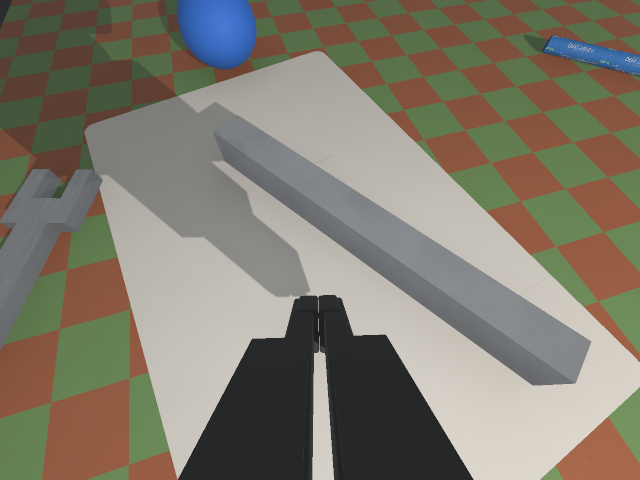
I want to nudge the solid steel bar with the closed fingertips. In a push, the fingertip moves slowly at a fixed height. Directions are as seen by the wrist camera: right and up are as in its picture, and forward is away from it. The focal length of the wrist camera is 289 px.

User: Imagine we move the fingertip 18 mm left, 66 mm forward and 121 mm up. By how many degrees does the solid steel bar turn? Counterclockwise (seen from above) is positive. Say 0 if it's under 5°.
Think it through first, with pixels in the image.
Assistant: The push goes from (318, 314) to (295, 136).
In the image, it goes mostly up.
The center of mass is at (361, 228). Projected to the push's height, it's at (362, 222).
The push's line passes left of the center of mass.
Pushing up, left of the center of mass, turns it clockwise.
Answer: -19

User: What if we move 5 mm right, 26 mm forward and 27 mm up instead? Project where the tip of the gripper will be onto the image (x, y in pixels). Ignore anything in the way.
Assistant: (326, 261)
